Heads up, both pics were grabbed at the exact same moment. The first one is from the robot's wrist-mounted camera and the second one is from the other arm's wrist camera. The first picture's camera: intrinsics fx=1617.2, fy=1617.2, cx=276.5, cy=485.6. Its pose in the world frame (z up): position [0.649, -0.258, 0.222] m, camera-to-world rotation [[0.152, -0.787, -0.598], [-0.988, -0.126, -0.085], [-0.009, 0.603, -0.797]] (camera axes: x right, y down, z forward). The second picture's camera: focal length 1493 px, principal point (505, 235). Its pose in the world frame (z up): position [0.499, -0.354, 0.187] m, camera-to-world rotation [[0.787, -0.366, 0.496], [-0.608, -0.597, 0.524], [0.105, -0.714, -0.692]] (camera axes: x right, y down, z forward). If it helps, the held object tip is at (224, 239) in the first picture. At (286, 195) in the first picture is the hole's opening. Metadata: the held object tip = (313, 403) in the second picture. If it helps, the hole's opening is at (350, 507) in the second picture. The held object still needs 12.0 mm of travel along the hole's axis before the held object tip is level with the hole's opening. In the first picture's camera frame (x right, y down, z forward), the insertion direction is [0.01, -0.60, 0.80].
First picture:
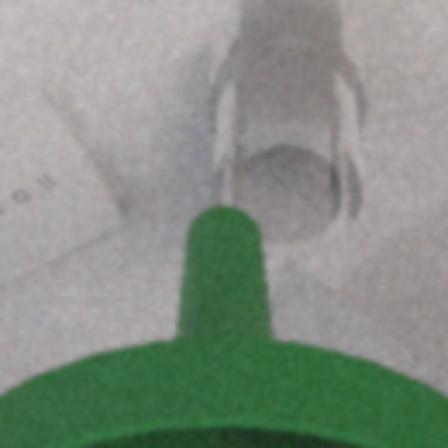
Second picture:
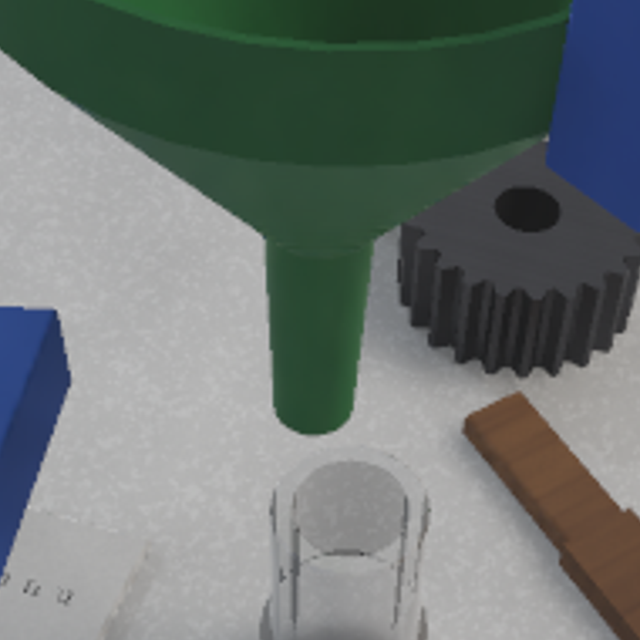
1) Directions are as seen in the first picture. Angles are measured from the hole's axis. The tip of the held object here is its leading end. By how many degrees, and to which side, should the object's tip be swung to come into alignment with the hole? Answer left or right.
2 degrees, right
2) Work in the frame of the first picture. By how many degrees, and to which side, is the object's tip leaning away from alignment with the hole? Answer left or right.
2 degrees, left
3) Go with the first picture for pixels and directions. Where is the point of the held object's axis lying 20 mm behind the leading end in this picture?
(224, 334)
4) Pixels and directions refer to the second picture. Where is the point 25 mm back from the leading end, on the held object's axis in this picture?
(319, 252)
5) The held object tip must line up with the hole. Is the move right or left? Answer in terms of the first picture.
Right
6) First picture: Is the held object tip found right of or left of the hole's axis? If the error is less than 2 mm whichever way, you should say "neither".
Left
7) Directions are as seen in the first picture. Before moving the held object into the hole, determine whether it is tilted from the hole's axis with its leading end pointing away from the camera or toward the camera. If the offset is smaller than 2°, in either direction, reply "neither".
neither
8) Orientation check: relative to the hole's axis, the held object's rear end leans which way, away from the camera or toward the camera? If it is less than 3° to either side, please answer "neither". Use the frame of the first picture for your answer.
neither
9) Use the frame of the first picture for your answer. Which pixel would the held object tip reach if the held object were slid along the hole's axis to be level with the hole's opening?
(227, 192)
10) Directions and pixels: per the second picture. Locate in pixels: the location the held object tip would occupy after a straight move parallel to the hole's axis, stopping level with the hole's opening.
(312, 468)
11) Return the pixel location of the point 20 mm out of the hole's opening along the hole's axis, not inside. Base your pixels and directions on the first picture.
(286, 277)
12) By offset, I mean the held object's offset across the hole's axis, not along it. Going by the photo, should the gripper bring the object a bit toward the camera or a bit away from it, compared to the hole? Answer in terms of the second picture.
A bit toward the camera, 5 mm.
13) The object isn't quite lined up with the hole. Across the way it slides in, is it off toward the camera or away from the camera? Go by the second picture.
away
